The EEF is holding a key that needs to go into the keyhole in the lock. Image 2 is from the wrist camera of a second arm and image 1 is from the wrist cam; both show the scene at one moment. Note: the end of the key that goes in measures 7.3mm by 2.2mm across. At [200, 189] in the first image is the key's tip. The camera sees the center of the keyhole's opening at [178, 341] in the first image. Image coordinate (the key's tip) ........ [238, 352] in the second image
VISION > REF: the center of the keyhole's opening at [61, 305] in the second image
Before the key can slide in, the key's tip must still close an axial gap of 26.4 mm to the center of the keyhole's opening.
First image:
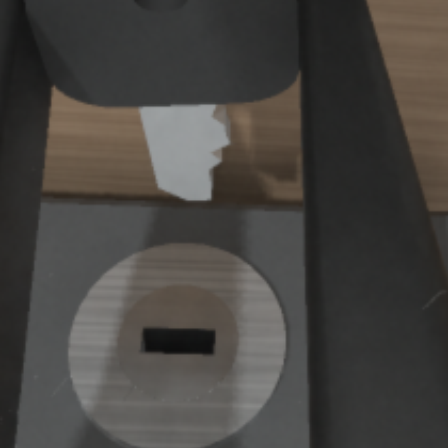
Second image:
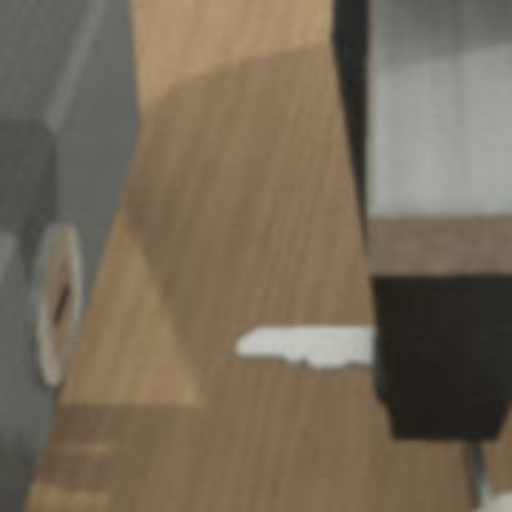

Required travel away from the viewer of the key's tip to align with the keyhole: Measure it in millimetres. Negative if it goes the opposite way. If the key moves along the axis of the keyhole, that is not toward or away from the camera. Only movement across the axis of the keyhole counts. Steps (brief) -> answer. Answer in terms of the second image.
The second image: leading end at [238, 352], keyhole at [61, 305]
The first image: leading end at [200, 189], keyhole at [178, 341]
Let g be the gap along the axis, d the offset away from the second image's camera, and s the offset downward in the second image
s ≈ 4.2 mm
In the second image it looks 25.8 mm out along the axis: 0.97 g + 0.25 d = 25.8
In the first image it looks 13.6 mm out along the axis: 0.4 g + 0.75 d + 0.52 s = 13.6
Solving: g = 26.3 mm, d = 1.2 mm
Final answer: -1.2
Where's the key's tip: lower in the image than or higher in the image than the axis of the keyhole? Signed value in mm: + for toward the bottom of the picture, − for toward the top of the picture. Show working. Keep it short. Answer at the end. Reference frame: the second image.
Leading end at [238, 352], keyhole at [61, 305]
Gap along the axis ≈ 26.4 mm
Pushed straight in, it lands at [60, 334]
Its miss has a component of 28.8 px toward the bottom of the picture
Scale that way ≈ 6.84 px/mm
Offset = 28.8 / 6.84 = 4.2 mm
Final answer: 4.2
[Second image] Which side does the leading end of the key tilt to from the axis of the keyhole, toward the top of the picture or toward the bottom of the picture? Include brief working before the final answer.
Leading end at [238, 352]
10 mm back along its center line: [308, 352]
If it were straight, that would be at [307, 359]
The difference has a component of 7.0 px toward the top of the picture
At about 7.02 px/mm, that's 7.0 / 7.02 = 1.0 mm
Its tail end leans asin(1.0 / 10) = 6° that way, so its leading end points toward the bottom of the picture
Final answer: down
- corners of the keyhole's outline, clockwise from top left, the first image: [142, 327], [216, 329], [214, 355], [139, 353]
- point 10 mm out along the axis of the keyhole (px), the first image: [175, 300]
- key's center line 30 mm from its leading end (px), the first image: [168, 18]
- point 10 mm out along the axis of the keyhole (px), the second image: [128, 311]
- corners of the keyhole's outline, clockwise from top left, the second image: [66, 278], [69, 293], [56, 332], [53, 318]
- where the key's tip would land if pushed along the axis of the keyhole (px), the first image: [203, 311]
